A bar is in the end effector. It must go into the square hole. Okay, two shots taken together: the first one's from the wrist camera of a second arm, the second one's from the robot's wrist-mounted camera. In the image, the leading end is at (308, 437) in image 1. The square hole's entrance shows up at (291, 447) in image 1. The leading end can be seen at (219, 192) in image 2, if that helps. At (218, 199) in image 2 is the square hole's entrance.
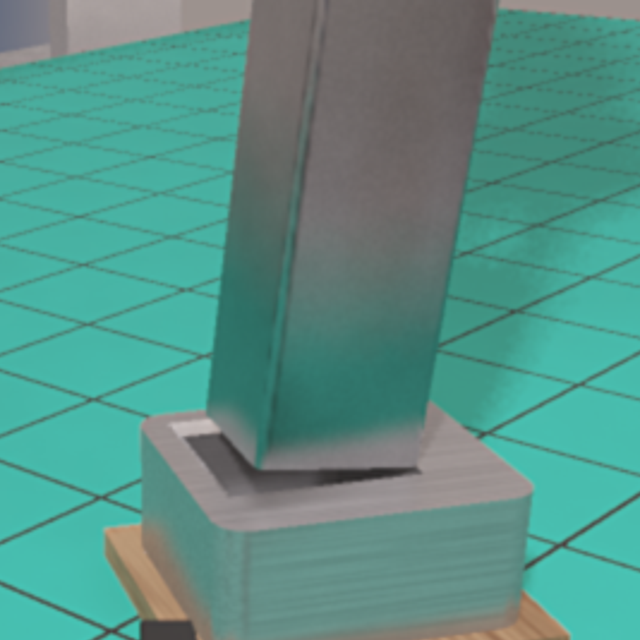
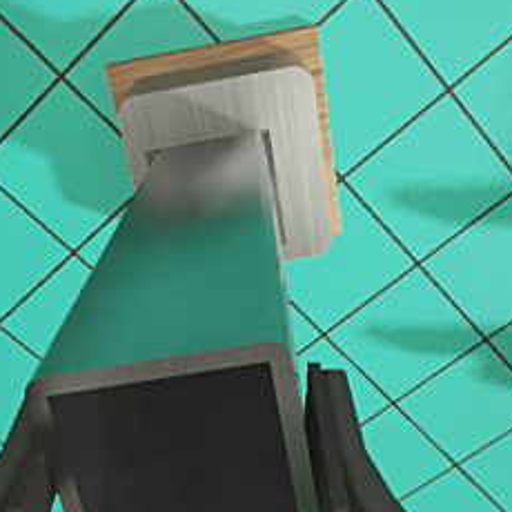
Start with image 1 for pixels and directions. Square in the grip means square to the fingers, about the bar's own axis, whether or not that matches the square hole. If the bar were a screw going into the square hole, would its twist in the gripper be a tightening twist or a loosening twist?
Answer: It would be a loosening twist of 10.5 degrees.
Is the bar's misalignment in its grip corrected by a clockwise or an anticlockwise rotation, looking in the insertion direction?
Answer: Clockwise
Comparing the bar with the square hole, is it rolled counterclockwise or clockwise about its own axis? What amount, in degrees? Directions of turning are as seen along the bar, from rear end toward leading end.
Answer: Counterclockwise, 0.7°
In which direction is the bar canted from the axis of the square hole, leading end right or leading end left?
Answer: Left
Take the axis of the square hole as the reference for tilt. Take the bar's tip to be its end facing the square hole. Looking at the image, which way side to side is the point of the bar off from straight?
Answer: Left
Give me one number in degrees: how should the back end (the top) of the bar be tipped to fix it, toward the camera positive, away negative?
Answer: +2.4°
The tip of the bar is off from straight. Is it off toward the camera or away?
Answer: toward
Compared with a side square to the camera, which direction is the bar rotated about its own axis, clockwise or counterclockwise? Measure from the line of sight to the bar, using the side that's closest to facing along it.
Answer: Counterclockwise
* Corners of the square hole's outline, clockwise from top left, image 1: (181, 426), (341, 408), (408, 470), (235, 491)
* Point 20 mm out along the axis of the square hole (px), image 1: (295, 339)
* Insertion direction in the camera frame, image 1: [0.03, 0.89, 0.46]
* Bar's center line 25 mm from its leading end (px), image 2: (215, 216)
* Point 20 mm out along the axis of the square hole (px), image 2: (217, 226)
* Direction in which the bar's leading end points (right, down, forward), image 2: [0.03, -0.38, 0.93]
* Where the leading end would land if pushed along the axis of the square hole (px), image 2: (219, 189)
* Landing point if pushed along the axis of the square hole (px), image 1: (307, 447)
